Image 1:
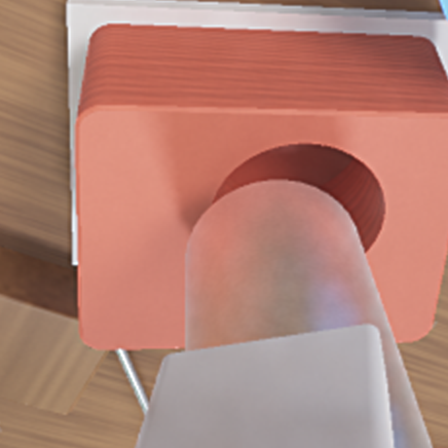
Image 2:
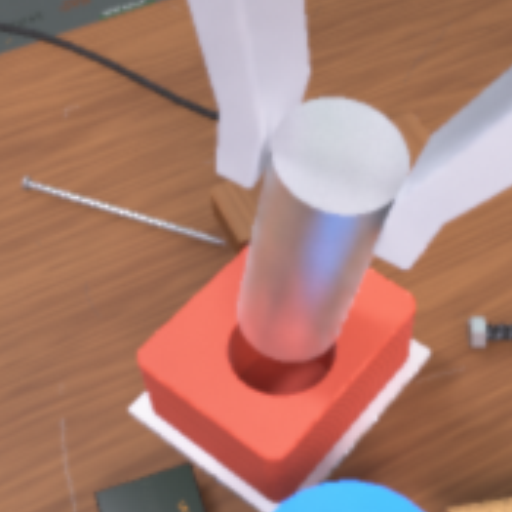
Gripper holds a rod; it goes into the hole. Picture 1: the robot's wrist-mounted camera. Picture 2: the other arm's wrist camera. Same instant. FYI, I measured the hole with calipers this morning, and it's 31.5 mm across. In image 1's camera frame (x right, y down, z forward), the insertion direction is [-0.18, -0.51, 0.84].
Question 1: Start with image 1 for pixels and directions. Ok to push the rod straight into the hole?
Not yet. Tilt the rod's tail end 12 deg away from the viewer, pivoting on its tip. Shift the rod 0.005 m to the right. Then push it straight in.
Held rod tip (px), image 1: [274, 260]
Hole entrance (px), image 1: [299, 216]
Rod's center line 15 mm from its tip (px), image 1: [281, 305]
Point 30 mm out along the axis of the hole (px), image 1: [316, 333]
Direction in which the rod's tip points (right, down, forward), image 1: [-0.20, -0.32, 0.93]
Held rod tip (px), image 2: [290, 312]
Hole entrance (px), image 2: [282, 347]
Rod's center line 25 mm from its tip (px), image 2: [303, 270]
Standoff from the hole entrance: 0.011 m
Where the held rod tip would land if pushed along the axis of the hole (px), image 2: [291, 333]
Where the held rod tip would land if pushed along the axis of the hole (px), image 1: [269, 220]
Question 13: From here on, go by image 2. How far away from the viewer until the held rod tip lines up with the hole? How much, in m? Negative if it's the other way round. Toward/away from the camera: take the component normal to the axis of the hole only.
-0.004
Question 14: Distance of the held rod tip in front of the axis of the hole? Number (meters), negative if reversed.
-0.004
